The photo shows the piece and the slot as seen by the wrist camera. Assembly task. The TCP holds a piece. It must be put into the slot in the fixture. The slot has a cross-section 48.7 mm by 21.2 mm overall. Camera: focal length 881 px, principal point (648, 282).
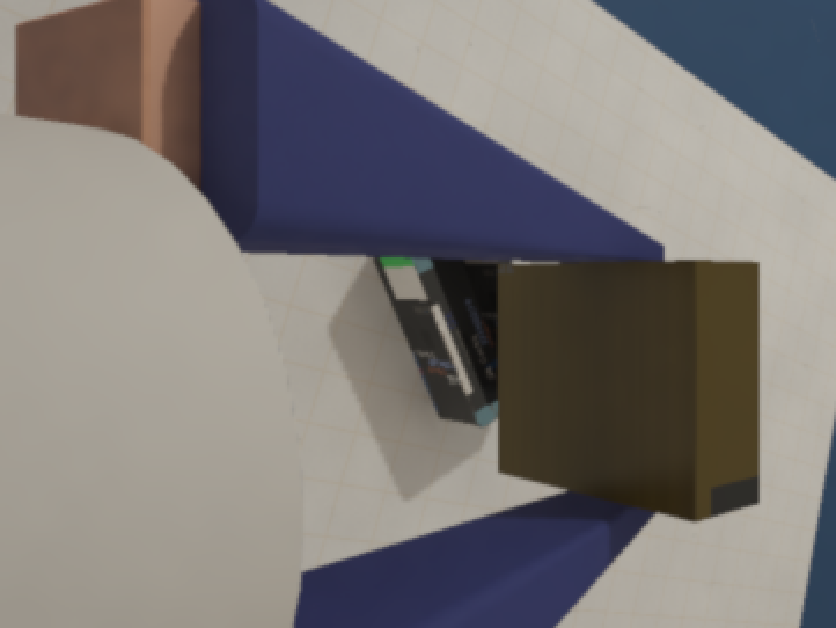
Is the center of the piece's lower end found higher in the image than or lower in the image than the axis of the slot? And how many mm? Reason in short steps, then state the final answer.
Leading end at (531, 365), slot at (487, 318)
Gap along the axis ≈ 59.3 mm
Pushed straight in, it lands at (397, 351)
Its miss has a component of 39.9 px down in the image
Scale that way ≈ 3.48 px/mm
Offset = 39.9 / 3.48 = 11.5 mm
Final answer: 11.5 mm lower

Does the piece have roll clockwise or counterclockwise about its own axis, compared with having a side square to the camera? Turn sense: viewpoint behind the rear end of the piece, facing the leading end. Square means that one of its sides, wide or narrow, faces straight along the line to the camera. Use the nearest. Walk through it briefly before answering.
Across its leading end, its midline runs from (531, 466) to (531, 264)
Square to the camera, that would run from (518, 467) to (542, 266)
So it's rolled about 9° counterclockwise
Final answer: Counterclockwise

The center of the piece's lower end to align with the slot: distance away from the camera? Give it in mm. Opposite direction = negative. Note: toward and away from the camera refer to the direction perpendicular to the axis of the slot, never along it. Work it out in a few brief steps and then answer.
Leading end at (531, 365), slot at (487, 318)
Gap along the axis ≈ 59.3 mm
Pushed straight in, it lands at (397, 351)
Its miss has a component of 86.0 px toward the camera
Scale that way ≈ 2.99 px/mm
Offset = 86.0 / 2.99 = 28.8 mm
Final answer: 28.8

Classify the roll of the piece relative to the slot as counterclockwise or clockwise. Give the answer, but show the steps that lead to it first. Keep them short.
Across its leading end, its midline runs from (531, 466) to (531, 264)
Matched to the slot, that would run from (563, 451) to (496, 273)
So it's rolled about 25° clockwise
Final answer: Clockwise

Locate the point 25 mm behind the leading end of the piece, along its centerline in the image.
(605, 373)

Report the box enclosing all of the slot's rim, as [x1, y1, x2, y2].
[429, 229, 538, 406]

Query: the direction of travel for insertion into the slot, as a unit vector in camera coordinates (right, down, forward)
[-0.72, 0.00, 0.70]

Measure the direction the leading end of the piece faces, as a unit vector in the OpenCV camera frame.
[-0.72, 0.00, 0.70]

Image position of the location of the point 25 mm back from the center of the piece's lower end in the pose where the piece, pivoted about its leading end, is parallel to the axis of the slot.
(605, 373)
